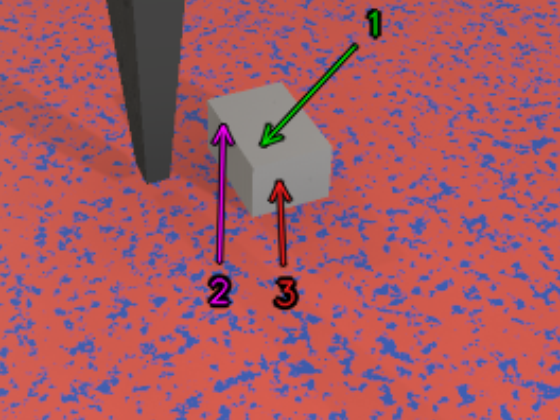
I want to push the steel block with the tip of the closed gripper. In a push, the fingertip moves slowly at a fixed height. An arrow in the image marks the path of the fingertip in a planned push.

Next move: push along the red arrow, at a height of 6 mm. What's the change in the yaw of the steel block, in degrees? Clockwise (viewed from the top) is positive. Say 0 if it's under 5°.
0
